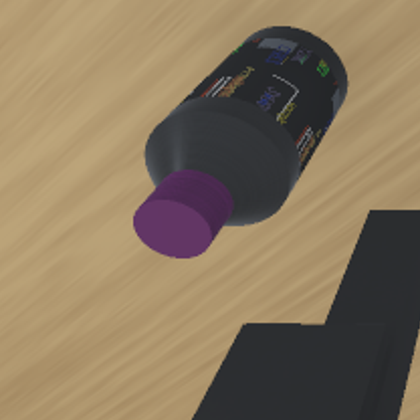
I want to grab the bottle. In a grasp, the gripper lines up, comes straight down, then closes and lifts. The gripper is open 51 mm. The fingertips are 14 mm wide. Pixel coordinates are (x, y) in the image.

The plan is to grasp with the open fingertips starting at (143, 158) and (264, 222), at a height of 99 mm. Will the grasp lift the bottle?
Yes
